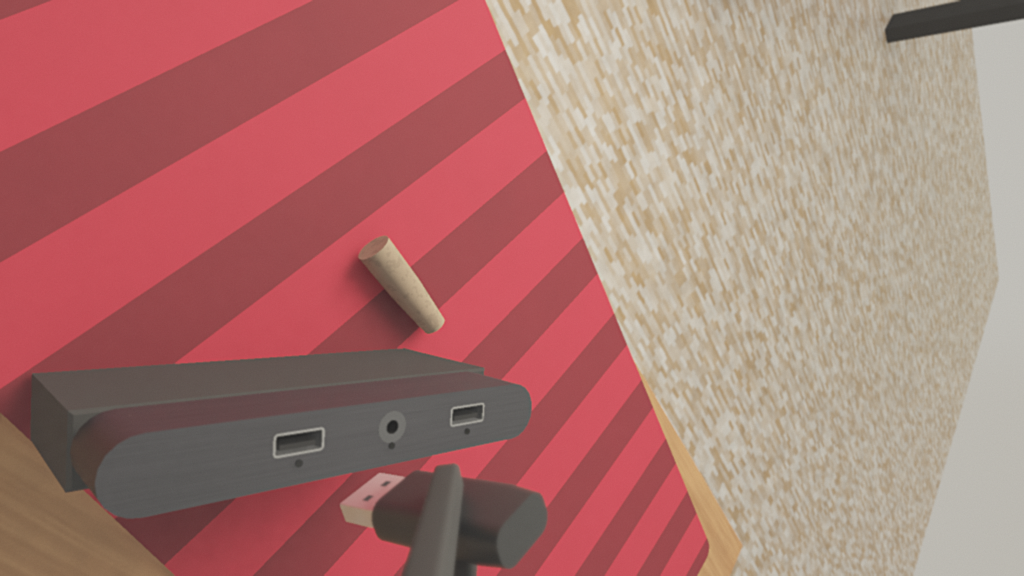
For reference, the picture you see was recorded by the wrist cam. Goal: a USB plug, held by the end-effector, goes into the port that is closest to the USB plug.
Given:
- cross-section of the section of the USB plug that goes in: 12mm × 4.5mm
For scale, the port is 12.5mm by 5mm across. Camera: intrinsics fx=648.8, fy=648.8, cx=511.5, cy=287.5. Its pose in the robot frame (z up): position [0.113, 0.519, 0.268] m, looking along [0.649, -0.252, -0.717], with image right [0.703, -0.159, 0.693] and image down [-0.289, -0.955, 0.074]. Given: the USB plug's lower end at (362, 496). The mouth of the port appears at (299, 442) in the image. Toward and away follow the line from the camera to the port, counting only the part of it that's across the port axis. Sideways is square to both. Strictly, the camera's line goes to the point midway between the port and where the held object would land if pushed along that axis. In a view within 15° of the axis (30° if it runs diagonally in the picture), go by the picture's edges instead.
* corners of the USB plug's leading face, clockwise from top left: (338, 503), (379, 472), (385, 489), (345, 522)

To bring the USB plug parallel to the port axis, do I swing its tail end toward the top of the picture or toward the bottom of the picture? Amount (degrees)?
11.2° down

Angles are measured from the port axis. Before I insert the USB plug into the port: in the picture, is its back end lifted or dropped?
Lifted
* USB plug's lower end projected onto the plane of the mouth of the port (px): (297, 459)

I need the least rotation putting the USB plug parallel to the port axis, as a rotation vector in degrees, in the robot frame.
[5, -10, 0]

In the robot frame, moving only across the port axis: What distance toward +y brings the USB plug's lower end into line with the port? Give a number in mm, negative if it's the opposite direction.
+4.0

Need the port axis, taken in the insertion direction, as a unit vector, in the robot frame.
[0.00, 0.00, -1.00]

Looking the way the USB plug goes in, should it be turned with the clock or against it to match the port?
With it

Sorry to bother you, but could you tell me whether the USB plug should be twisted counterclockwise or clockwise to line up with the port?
Clockwise

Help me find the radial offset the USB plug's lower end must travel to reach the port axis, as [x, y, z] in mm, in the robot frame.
[1.5, 4.0, 0.0]
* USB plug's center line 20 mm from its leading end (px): (427, 509)
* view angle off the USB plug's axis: 40.8°
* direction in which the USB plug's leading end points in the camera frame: [-0.79, 0.06, 0.61]

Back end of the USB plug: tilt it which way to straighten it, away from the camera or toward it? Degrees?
Toward the camera, 2.2°

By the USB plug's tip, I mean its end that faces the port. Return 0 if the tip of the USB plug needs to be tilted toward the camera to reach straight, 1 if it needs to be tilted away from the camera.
1
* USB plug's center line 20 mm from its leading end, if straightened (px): (416, 527)
